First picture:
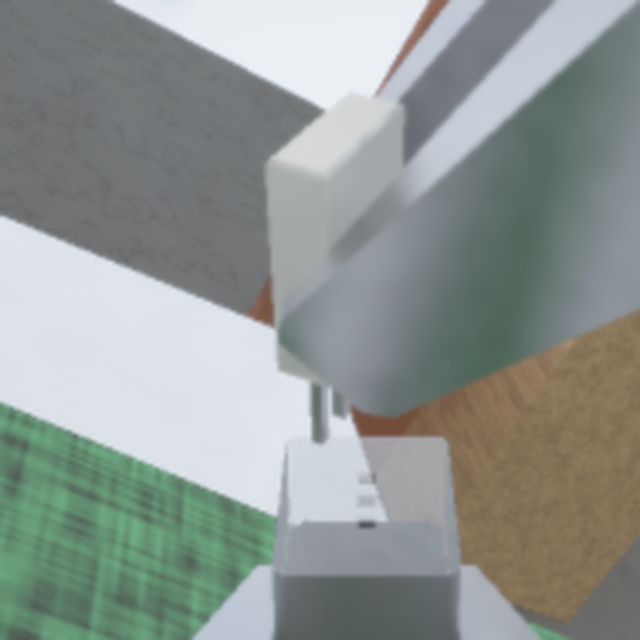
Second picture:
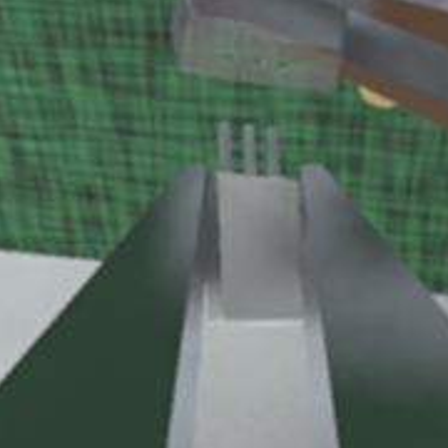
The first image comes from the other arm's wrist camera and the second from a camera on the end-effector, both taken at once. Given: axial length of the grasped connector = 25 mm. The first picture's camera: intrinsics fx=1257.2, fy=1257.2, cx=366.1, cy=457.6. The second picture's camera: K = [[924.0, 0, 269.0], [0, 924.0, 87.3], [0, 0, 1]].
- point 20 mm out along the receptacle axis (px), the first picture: (366, 278)
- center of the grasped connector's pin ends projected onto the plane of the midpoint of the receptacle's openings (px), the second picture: (257, 68)
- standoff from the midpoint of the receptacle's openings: 8.2 mm
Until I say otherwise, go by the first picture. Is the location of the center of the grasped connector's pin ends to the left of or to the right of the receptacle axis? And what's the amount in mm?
left, 2.0 mm
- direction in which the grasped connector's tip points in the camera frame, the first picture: [0.00, 0.74, 0.67]
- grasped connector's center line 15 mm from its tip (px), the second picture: (254, 239)
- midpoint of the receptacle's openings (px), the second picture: (256, 62)
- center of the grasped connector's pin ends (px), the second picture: (247, 125)
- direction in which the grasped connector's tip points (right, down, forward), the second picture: [-0.06, -0.92, 0.38]
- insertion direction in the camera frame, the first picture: [0.00, 0.86, 0.51]
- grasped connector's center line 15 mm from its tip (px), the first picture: (339, 257)
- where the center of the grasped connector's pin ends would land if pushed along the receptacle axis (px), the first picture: (342, 499)
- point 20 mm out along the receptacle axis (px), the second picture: (232, 209)
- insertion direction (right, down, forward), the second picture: [0.14, -0.92, 0.37]
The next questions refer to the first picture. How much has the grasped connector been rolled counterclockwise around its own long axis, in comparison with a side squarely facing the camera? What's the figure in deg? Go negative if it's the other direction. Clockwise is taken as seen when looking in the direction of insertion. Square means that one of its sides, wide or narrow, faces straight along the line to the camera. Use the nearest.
-29
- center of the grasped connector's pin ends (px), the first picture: (341, 414)
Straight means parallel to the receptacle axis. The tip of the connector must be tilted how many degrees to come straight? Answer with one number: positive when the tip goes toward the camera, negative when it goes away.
+12°
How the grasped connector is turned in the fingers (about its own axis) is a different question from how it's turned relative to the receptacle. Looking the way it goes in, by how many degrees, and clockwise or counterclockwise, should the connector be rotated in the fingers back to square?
It should be rotated 27° counterclockwise back to square.
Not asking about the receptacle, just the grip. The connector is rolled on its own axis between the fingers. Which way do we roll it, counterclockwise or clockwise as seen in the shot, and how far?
Counterclockwise, 27°
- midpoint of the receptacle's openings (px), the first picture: (366, 499)
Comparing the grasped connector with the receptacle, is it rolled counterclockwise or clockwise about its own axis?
clockwise
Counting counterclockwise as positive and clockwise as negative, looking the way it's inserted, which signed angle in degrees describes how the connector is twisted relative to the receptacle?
-28°
